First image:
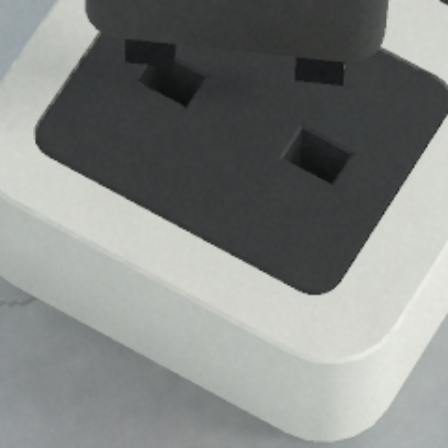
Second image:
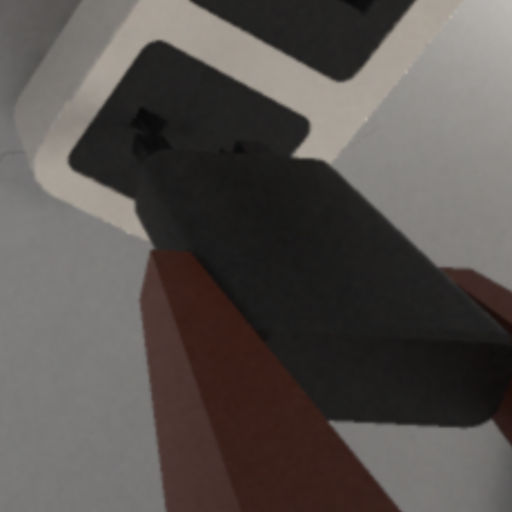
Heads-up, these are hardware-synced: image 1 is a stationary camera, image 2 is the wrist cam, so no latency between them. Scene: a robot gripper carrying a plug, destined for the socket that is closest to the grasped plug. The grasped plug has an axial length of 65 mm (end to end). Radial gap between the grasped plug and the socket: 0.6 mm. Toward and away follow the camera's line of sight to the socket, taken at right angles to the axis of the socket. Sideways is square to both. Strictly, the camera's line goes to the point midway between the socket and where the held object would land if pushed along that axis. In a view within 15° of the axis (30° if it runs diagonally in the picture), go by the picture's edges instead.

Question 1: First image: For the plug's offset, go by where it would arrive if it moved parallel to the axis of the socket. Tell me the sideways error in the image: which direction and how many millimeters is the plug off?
Left, 1 mm
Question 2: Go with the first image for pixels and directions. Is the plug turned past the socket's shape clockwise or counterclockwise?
counterclockwise
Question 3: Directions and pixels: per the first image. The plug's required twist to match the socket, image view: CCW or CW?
CW
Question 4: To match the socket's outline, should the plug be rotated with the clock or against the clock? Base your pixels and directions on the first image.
with
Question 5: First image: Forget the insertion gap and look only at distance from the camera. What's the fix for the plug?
Move it toward the camera.
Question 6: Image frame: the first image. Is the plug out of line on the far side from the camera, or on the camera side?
On the far side from the camera, 4 mm.
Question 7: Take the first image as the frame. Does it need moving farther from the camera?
No.
